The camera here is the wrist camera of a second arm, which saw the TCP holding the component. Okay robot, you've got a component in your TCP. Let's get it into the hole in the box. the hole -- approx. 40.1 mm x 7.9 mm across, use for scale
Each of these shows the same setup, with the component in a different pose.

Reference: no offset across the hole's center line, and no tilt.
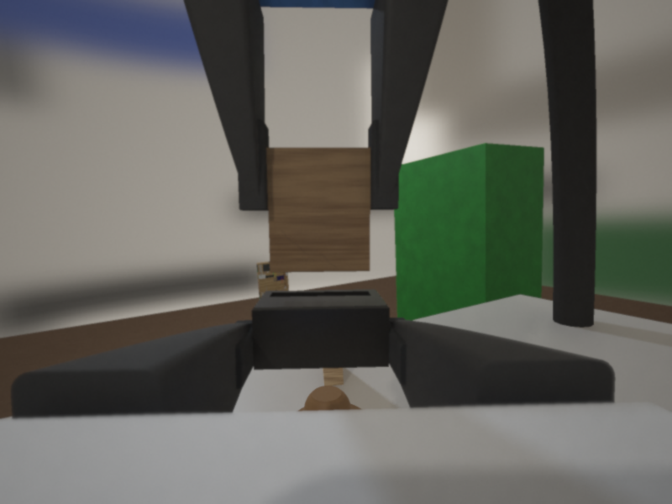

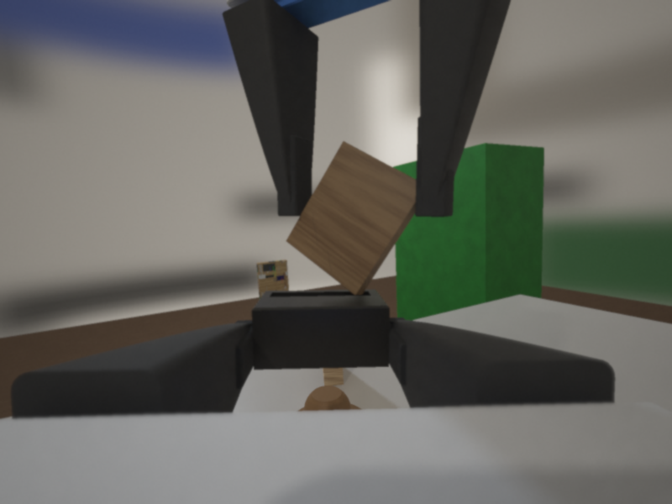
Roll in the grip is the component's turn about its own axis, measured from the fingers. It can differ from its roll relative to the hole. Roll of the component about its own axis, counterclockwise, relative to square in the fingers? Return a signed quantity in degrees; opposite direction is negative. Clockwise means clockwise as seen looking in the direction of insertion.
3

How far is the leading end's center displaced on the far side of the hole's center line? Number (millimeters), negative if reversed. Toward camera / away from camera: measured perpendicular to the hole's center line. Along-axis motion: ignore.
3.2

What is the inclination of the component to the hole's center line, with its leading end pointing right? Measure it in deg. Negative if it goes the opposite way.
-31

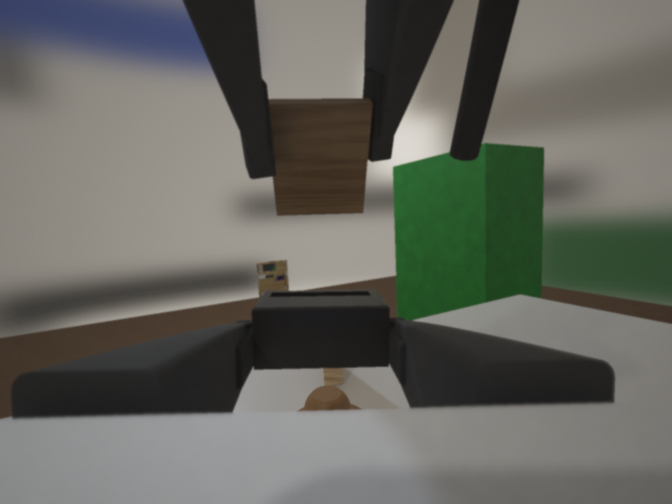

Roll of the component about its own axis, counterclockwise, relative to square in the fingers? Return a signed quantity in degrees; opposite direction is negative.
-15

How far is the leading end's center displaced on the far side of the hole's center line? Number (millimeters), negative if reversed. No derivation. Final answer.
22.3

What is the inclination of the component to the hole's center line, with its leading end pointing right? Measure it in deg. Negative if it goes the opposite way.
0
